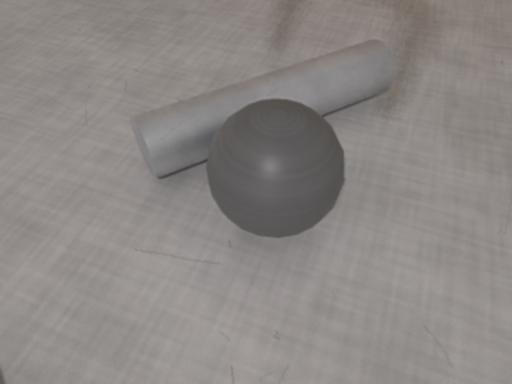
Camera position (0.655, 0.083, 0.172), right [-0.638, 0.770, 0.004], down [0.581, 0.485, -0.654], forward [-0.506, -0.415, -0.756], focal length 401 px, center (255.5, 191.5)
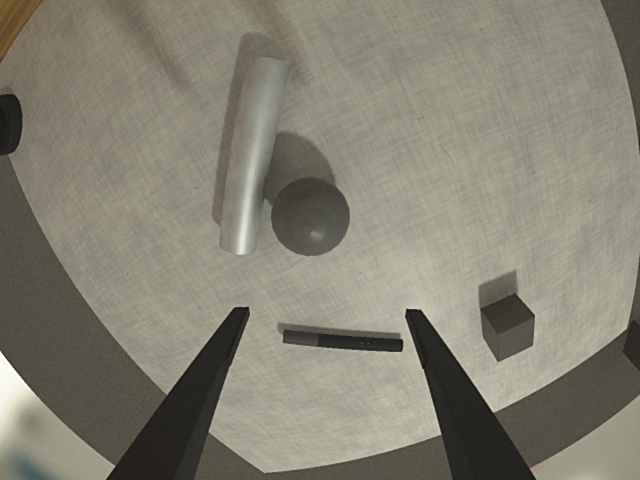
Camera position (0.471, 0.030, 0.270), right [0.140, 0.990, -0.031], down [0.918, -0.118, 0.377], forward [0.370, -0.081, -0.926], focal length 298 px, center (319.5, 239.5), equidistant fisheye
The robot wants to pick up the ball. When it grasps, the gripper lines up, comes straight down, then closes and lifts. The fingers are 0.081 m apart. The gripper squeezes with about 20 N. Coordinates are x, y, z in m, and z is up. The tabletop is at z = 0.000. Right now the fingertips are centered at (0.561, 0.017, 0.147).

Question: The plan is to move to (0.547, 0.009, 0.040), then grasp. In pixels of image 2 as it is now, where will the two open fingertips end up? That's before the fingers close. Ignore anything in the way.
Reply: (267, 221) and (365, 221)

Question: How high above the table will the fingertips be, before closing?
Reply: 0.040 m

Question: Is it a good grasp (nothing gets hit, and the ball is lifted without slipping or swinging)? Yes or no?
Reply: Yes

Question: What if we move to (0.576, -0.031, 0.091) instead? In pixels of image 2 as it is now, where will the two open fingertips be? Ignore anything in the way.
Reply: (212, 287) and (320, 290)

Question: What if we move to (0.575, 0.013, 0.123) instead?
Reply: (256, 307) and (389, 309)
